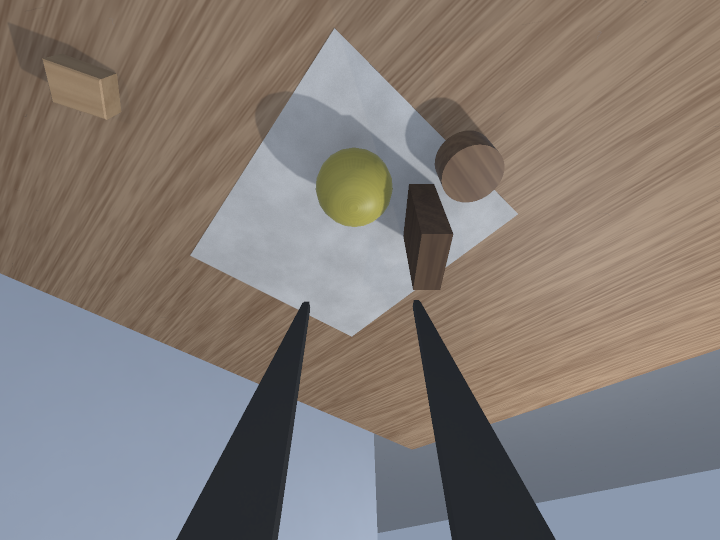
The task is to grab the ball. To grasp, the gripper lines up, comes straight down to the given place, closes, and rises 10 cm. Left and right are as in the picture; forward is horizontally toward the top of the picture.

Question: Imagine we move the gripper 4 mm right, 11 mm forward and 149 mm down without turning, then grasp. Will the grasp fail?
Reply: Yes.

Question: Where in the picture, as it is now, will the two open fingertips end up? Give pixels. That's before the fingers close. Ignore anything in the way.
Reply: (335, 148) and (394, 147)

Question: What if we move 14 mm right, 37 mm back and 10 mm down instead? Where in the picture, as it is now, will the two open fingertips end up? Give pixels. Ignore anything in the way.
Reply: (344, 336) and (428, 335)

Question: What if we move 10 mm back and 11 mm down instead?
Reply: (314, 301) and (407, 300)
